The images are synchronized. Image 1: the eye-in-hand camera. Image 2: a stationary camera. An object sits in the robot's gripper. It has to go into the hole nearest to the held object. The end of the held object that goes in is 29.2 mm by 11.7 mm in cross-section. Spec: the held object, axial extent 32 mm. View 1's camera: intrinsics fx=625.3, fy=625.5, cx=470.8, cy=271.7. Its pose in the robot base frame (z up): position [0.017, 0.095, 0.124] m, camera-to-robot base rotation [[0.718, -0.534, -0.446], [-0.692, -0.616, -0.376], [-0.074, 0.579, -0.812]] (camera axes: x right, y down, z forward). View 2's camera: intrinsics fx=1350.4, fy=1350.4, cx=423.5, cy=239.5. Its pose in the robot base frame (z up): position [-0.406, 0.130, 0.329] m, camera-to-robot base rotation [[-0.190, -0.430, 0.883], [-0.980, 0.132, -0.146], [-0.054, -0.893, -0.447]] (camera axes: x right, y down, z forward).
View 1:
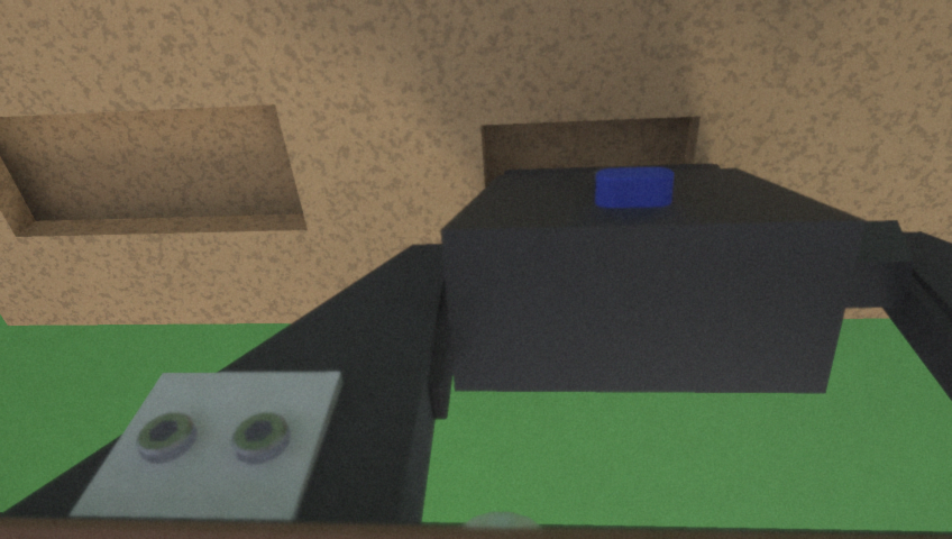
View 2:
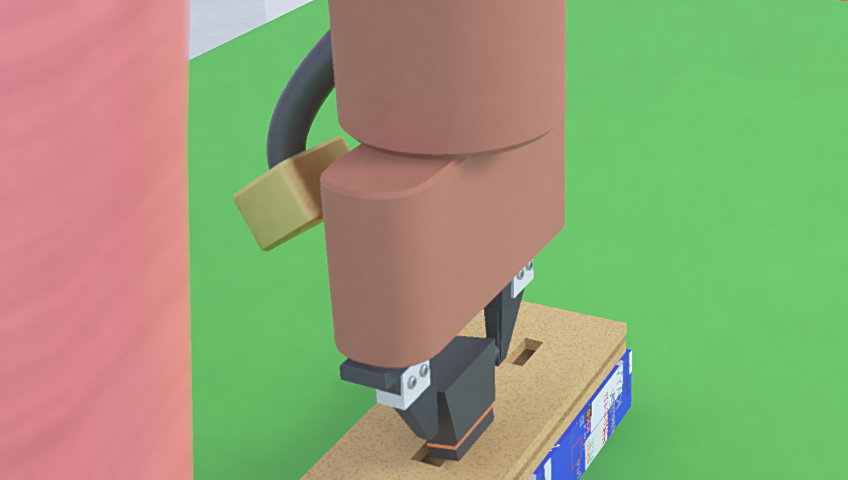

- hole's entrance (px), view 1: (587, 161)
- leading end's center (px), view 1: (606, 203)
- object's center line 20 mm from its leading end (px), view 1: (624, 262)
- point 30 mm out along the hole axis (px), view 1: (609, 287)
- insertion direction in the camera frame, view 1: [0.07, -0.58, 0.81]
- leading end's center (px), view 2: (463, 439)
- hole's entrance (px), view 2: (444, 441)
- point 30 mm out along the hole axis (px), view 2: (440, 371)
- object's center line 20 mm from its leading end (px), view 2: (453, 391)
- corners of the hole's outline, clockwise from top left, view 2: (448, 416), (477, 424), (439, 467), (410, 459)
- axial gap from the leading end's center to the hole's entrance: 1 mm
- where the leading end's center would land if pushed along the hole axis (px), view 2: (463, 441)
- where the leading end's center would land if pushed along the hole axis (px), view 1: (605, 199)

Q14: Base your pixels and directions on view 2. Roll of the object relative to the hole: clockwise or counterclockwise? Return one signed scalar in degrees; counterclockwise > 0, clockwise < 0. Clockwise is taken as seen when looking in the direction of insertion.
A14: 0

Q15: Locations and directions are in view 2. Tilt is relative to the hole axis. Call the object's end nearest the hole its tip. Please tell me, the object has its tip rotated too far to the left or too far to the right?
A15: Too far to the right.

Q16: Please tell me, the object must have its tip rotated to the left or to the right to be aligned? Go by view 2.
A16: To the left.

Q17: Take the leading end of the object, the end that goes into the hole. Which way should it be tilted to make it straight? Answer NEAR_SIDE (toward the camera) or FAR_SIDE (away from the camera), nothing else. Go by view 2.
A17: FAR_SIDE

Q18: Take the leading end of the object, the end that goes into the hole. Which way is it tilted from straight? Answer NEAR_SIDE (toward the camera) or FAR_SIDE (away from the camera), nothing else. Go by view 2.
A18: NEAR_SIDE

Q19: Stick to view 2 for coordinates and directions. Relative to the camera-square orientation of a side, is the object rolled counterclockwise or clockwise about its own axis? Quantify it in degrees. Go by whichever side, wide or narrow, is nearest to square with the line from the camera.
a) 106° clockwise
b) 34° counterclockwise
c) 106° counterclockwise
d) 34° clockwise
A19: d

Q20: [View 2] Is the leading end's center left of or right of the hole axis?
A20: right

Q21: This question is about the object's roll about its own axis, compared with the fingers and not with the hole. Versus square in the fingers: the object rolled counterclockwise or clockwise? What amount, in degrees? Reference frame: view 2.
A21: 0°

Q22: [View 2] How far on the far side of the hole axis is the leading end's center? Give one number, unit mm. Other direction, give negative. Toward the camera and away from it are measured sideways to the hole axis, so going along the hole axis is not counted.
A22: -1

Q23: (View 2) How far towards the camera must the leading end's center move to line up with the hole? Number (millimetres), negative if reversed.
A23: -1
